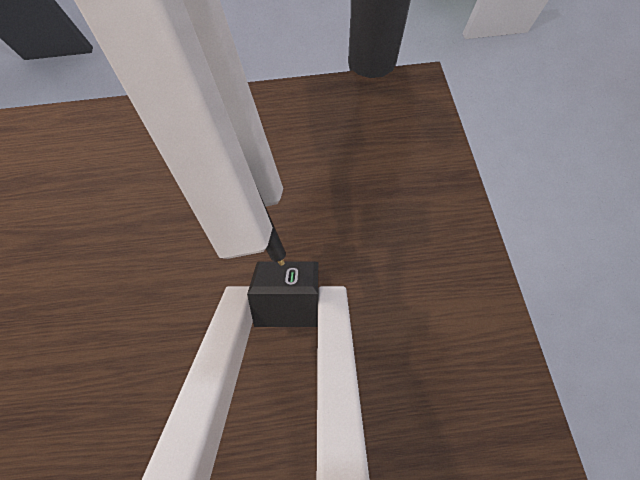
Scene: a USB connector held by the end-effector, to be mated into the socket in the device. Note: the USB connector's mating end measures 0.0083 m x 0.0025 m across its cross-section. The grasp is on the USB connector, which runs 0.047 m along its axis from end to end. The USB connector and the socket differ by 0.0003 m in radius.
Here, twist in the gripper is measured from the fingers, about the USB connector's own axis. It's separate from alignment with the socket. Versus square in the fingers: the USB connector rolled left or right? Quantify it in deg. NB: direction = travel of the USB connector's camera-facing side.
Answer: Right, 26 degrees
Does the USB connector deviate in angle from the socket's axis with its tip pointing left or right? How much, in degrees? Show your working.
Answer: Tip at [279, 258]
10 mm back along its center line: [272, 244]
If it were straight, that would be at [277, 239]
The difference has a component of 5.2 px left
At about 2.47 px/mm, that's 5.2 / 2.47 = 2.1 mm
Its tail end leans asin(2.1 / 10) = 12° that way, so its tip points right
Answer: Right, 12 degrees
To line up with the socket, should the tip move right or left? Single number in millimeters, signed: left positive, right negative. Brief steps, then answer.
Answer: Tip at [279, 258], socket at [291, 275]
Gap along the axis ≈ 9.8 mm
Pushed straight in, it lands at [281, 275]
Its miss has a component of 10.7 px left
Scale that way ≈ 2.22 px/mm
Offset = 10.7 / 2.22 = 4.8 mm
Answer: -4.8
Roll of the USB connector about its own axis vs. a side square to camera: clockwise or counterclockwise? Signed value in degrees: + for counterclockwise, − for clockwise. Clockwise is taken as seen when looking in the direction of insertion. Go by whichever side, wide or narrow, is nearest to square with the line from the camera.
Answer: +3
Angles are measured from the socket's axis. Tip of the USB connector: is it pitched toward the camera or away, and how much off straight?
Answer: Away, 14°
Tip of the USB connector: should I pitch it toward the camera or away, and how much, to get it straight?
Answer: Toward, 14°
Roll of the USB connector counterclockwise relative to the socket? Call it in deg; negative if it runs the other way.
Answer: +28
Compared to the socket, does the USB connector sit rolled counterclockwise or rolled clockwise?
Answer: Counterclockwise
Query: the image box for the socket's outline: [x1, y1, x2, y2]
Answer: [287, 269, 295, 282]
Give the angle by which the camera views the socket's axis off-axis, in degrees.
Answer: 49 degrees
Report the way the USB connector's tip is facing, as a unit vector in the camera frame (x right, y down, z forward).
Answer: [0.17, 0.63, 0.76]
